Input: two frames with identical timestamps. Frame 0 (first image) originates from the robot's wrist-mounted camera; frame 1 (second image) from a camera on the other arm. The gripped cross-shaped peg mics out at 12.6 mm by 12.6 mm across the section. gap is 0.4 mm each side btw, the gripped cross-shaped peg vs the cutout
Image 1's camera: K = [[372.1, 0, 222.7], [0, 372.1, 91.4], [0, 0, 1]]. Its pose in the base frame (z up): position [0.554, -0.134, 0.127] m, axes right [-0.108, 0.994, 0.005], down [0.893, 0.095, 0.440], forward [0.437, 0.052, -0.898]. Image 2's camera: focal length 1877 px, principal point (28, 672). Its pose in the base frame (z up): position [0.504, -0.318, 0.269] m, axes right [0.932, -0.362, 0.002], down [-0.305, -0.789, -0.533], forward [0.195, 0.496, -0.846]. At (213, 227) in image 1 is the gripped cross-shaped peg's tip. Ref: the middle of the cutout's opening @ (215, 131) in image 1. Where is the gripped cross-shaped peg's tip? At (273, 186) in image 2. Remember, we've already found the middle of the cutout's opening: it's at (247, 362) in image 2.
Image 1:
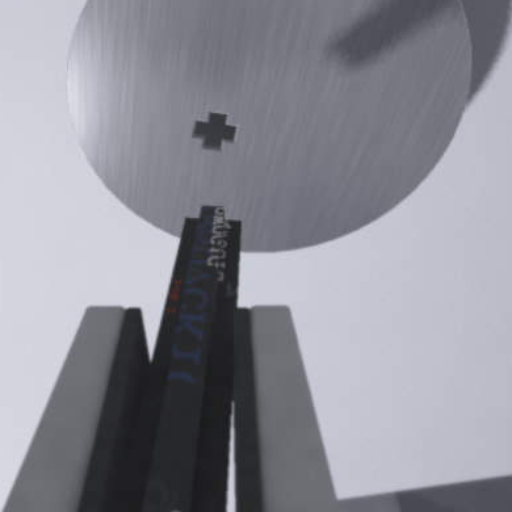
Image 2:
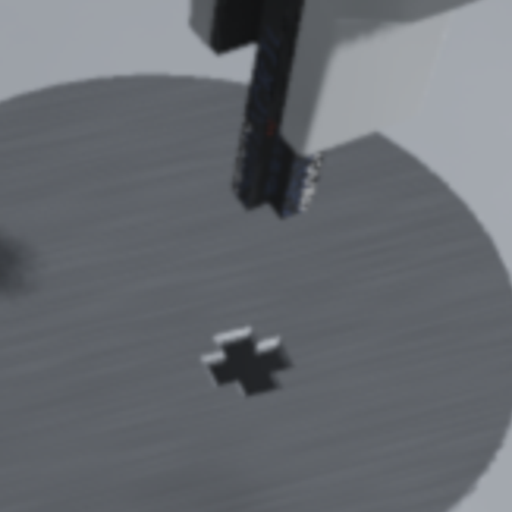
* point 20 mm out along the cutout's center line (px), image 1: (214, 170)
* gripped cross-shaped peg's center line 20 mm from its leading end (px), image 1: (201, 312)
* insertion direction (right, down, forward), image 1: [0.00, -0.44, 0.90]
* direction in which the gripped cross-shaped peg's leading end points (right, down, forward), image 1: [0.08, -0.42, 0.90]
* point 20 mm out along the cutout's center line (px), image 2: (260, 279)
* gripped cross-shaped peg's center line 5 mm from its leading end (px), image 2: (278, 163)
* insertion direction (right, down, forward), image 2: [0.00, 0.53, 0.85]
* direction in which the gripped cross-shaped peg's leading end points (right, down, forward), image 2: [-0.03, 0.46, 0.89]
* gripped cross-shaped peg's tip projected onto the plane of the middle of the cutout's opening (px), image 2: (247, 361)
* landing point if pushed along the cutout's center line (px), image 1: (215, 131)

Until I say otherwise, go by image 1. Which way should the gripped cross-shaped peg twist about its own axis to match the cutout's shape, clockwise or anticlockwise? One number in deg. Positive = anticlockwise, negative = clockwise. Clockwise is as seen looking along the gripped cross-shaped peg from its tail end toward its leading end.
-10

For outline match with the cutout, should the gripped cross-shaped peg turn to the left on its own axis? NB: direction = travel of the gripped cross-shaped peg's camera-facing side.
no

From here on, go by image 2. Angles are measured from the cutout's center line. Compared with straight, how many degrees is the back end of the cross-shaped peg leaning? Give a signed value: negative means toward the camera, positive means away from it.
-5°
